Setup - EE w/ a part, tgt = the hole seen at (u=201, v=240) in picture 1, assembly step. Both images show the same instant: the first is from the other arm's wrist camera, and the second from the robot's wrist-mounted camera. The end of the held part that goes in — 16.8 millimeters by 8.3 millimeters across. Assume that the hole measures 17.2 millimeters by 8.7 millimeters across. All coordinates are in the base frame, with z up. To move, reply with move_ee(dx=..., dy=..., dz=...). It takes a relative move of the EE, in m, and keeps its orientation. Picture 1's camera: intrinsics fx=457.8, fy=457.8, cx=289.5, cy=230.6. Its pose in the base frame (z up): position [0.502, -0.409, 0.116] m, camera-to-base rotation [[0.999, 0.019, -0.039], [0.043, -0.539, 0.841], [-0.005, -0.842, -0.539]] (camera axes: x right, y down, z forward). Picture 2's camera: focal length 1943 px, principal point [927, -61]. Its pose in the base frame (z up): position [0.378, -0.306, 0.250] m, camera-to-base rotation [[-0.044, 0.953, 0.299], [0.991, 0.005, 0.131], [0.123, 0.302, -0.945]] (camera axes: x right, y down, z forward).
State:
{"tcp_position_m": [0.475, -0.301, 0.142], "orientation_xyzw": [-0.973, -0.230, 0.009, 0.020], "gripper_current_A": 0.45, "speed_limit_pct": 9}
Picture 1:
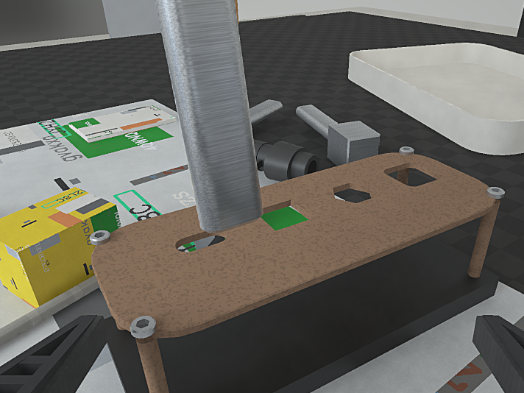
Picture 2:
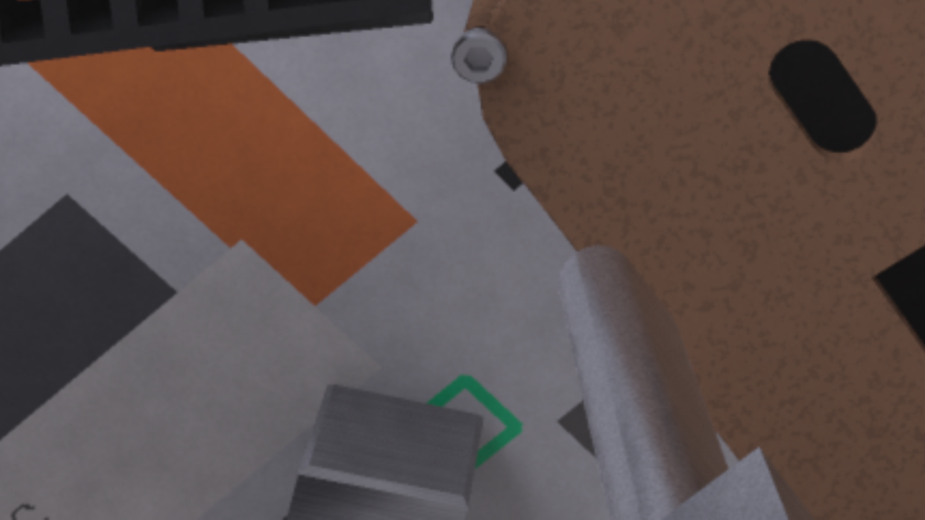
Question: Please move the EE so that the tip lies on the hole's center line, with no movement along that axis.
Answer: move_ee(dx=-0.015, dy=0.024, dz=0.000)

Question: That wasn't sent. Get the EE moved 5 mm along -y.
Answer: move_ee(dx=0.000, dy=-0.005, dz=0.000)
